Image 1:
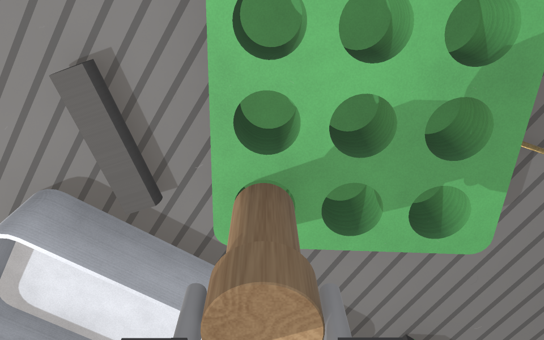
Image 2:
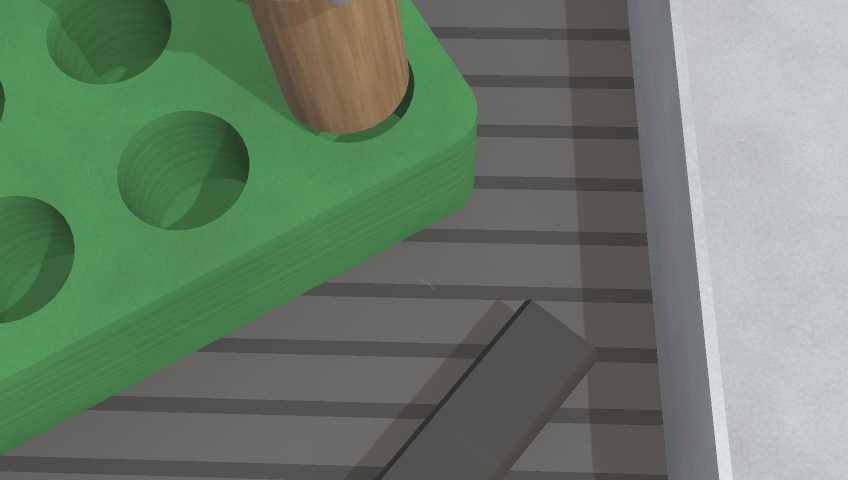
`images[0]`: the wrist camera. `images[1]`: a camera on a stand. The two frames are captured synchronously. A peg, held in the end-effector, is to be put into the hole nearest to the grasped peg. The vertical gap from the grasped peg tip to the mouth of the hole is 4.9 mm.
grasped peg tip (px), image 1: (263, 210)
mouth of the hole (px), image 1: (264, 207)
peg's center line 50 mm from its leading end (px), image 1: (263, 278)
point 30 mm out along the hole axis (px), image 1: (262, 243)
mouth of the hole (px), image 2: (350, 85)
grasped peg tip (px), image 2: (345, 77)
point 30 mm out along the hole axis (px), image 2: (336, 8)
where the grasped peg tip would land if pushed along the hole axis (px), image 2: (347, 88)
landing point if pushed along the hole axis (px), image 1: (263, 205)
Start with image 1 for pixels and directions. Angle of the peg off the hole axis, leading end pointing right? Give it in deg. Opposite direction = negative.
-1.5
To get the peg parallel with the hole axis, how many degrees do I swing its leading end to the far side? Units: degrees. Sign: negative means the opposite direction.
-2.0
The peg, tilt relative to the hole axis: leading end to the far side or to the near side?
far side
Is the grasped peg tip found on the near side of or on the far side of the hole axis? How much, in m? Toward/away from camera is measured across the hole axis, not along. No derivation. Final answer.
near side, 0.0009 m
